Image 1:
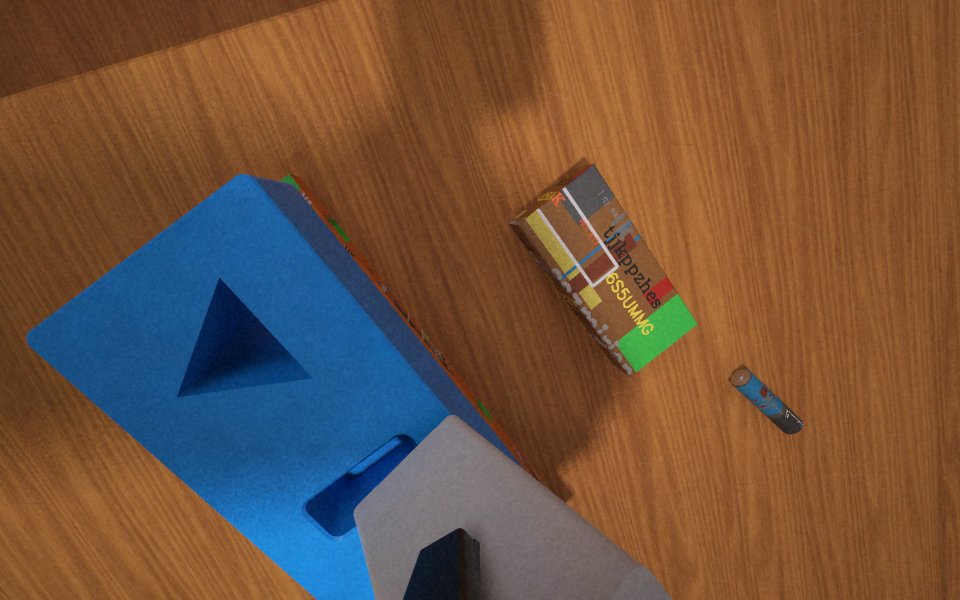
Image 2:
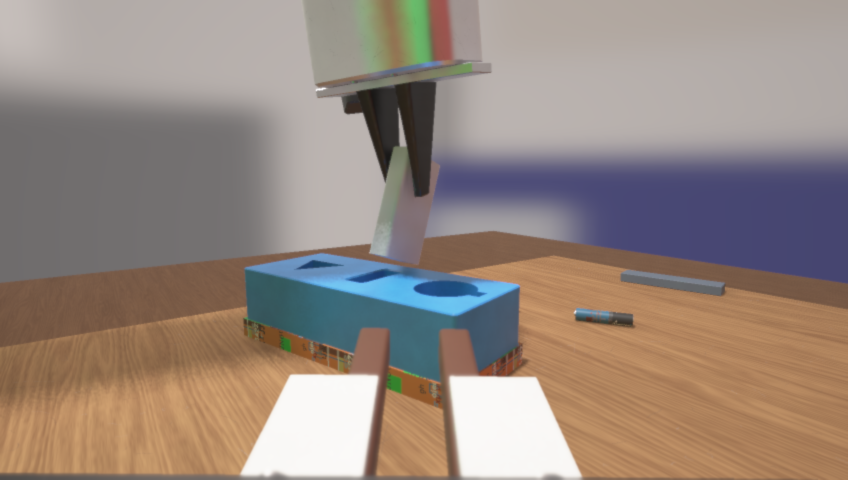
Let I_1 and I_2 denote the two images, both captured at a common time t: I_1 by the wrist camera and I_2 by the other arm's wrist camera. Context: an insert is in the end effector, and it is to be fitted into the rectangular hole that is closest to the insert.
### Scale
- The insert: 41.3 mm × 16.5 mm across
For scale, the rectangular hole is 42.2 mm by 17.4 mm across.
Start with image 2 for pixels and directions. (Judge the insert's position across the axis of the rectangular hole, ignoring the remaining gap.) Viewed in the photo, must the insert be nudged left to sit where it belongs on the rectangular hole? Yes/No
Yes
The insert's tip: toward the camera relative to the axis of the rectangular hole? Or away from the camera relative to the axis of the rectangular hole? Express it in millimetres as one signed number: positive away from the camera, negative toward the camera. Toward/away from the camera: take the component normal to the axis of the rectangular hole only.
12
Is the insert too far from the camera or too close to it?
Too far from the camera, by 12 mm.
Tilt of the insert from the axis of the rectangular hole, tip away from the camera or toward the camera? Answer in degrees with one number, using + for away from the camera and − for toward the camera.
-13
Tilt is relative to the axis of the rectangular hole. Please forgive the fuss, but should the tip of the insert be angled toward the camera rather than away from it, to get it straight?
No
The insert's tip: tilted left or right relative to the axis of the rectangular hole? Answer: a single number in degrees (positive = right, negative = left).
-14
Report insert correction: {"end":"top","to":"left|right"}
{"end":"top","to":"left"}
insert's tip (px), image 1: (420, 477)
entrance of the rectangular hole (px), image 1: (369, 488)
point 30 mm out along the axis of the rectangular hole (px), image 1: (356, 564)
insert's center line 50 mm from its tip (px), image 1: (491, 584)
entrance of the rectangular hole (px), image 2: (374, 275)
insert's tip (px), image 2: (394, 259)
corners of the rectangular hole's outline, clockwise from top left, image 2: (343, 279), (385, 268), (403, 271), (362, 283)
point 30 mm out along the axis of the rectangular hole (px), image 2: (373, 232)
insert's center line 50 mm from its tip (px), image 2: (409, 192)
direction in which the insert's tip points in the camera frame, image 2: [-0.21, 0.97, -0.09]
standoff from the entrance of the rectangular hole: 9 mm
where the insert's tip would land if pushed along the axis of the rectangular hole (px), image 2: (394, 271)
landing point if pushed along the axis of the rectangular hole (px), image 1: (420, 460)
